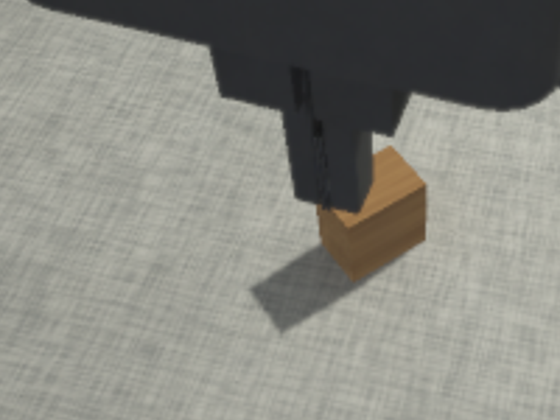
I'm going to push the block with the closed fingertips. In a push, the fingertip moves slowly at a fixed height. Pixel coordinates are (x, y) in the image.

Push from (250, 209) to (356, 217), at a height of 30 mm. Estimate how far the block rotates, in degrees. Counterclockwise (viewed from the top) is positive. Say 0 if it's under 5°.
34
